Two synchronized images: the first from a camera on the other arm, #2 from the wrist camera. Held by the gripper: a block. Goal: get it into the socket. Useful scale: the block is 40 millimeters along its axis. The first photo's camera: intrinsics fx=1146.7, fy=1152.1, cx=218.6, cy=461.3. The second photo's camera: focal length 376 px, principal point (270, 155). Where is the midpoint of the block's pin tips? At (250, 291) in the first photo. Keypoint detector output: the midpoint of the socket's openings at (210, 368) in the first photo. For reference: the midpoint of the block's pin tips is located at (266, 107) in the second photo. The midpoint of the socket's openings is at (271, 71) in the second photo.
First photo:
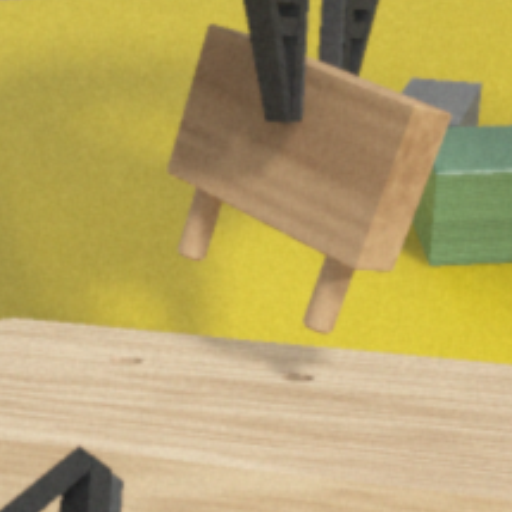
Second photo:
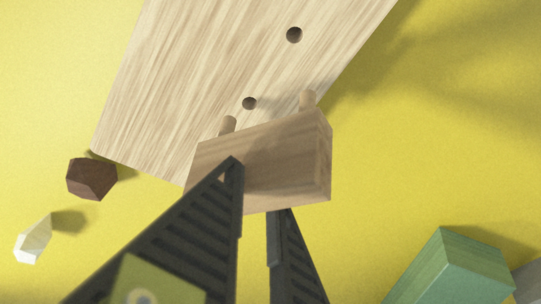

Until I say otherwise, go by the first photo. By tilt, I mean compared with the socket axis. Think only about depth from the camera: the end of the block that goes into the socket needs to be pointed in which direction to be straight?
Toward the camera

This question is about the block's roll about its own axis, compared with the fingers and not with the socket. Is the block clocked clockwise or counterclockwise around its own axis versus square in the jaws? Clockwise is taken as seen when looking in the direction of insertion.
Clockwise

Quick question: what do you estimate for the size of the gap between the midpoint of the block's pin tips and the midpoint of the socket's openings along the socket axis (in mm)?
14.4

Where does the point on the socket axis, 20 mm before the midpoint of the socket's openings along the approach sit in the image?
(213, 258)

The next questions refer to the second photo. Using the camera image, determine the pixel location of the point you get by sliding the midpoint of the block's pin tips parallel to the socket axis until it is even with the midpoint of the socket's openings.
(266, 87)

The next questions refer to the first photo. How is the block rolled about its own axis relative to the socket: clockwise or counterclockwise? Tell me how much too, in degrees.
30° clockwise

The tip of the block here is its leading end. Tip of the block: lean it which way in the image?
Right

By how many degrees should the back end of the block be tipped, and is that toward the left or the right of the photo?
15°, toward the left.

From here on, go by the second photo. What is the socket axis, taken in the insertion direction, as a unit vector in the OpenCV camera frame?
[-0.02, -0.63, 0.78]

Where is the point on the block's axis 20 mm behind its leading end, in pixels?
(259, 151)

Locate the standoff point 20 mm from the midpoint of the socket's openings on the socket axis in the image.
(272, 99)

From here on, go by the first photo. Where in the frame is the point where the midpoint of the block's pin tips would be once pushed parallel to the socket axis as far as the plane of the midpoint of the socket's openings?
(247, 369)

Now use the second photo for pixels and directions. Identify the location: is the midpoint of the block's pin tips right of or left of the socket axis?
Left

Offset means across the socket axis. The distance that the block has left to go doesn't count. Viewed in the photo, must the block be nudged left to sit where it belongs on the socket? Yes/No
No
